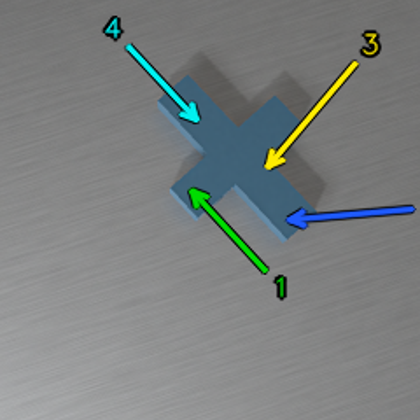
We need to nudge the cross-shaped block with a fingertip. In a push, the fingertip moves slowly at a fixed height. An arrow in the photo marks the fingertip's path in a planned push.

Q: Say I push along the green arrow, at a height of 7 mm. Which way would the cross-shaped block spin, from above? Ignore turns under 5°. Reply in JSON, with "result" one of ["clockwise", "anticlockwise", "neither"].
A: {"result": "clockwise"}
